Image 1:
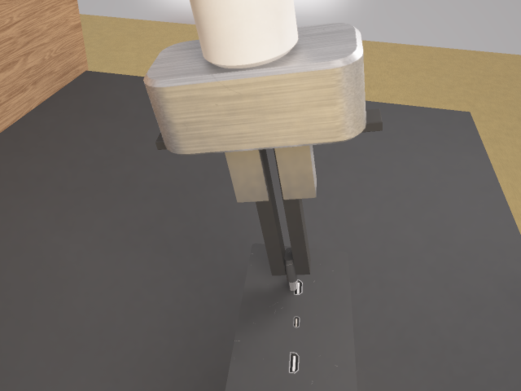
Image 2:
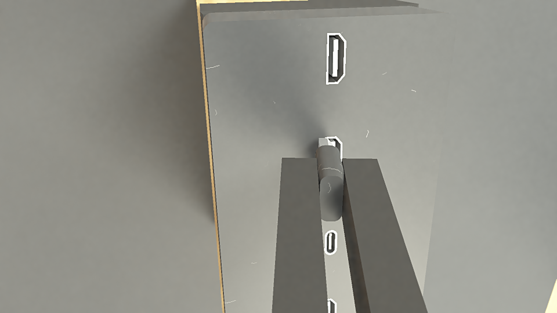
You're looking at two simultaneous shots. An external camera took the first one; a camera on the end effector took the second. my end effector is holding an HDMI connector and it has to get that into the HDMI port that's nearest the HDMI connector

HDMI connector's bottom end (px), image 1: (294, 284)
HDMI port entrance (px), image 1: (298, 287)
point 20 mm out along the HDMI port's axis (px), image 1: (300, 267)
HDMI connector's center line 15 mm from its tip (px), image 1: (291, 269)
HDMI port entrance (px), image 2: (333, 158)
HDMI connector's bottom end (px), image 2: (325, 157)
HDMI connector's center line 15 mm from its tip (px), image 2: (327, 177)
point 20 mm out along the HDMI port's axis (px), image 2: (351, 184)
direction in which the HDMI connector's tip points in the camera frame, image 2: [0.04, -0.38, 0.92]
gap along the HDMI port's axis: 1.5 mm
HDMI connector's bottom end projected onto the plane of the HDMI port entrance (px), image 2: (323, 156)
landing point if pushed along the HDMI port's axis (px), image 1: (294, 285)
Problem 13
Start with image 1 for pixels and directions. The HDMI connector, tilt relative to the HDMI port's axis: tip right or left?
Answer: right
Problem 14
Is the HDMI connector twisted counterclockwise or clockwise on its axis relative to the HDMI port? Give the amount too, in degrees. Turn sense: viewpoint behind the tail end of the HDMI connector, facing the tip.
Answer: clockwise, 1°
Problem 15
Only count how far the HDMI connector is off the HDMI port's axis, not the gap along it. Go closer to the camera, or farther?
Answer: Closer.
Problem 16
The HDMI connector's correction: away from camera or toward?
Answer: Toward the camera.
